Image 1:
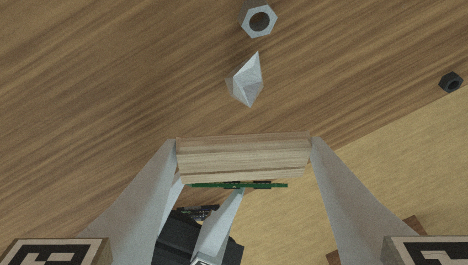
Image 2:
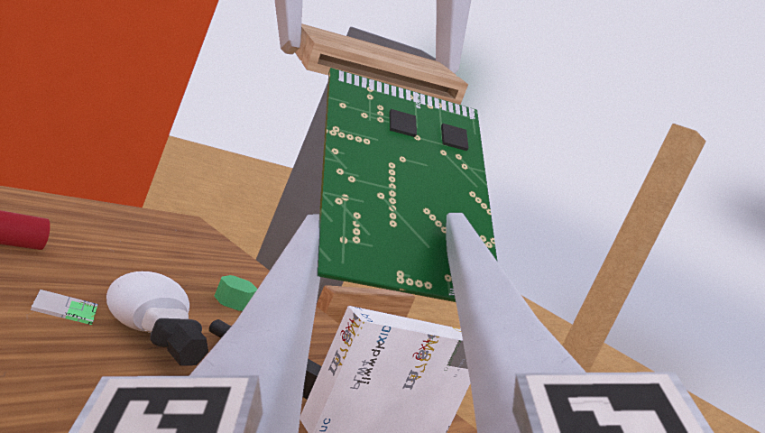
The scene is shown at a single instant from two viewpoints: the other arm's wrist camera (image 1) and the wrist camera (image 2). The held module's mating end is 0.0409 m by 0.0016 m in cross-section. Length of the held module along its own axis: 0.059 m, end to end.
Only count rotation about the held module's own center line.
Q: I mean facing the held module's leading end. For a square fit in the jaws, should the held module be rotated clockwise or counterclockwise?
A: Clockwise

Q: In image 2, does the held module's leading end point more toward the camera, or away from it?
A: Away

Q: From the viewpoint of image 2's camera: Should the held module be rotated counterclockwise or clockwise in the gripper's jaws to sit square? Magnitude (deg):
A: 22° counterclockwise
